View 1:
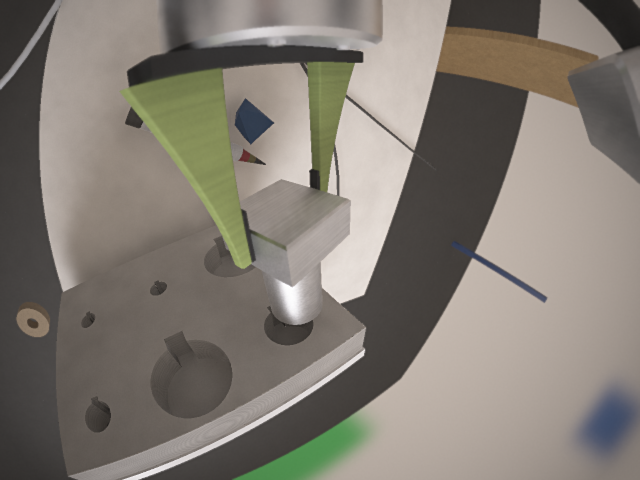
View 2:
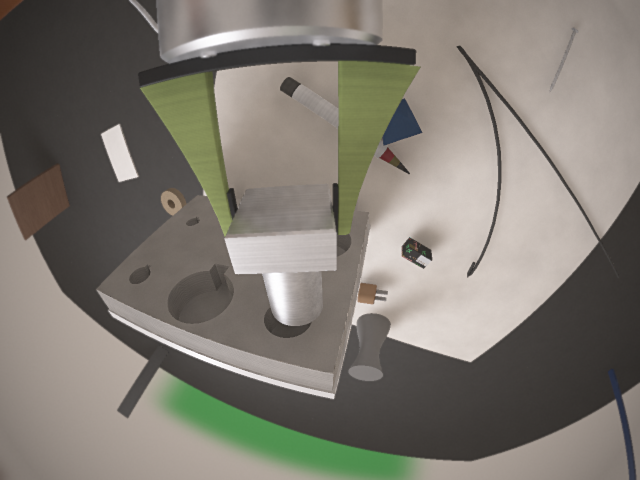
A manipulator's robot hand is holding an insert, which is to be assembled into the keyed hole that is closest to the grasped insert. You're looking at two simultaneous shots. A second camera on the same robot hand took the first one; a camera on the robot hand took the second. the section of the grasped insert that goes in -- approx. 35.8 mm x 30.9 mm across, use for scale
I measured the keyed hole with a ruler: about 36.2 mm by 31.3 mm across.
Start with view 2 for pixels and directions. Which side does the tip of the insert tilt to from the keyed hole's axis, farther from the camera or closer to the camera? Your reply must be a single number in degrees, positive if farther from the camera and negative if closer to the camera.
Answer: -0.5
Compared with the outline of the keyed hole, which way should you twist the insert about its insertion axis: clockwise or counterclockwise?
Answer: Twist it clockwise.
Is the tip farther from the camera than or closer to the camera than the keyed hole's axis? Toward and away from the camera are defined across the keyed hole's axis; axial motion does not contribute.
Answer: closer
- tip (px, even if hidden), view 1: [296, 304]
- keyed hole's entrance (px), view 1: [288, 324]
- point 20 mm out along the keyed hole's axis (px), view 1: [284, 304]
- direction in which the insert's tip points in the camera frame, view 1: [0.04, 0.81, 0.58]
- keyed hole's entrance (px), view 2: [288, 317]
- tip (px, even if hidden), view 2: [297, 306]
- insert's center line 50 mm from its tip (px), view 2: [287, 237]
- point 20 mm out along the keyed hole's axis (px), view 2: [284, 297]
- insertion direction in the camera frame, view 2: [0.02, 0.82, 0.57]
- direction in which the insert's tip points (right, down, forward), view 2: [0.04, 0.82, 0.57]
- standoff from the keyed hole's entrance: 14.6 mm
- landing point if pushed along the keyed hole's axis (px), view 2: [298, 320]
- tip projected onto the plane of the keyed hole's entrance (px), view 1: [298, 319]
